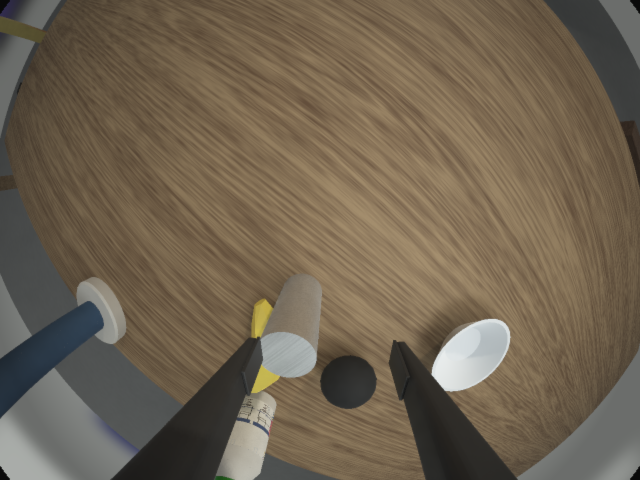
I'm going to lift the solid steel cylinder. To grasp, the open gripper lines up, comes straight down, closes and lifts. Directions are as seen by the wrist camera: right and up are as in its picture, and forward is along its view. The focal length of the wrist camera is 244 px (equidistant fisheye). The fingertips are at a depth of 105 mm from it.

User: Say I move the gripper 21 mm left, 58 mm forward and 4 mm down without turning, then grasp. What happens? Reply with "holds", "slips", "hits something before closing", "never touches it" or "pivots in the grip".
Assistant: holds
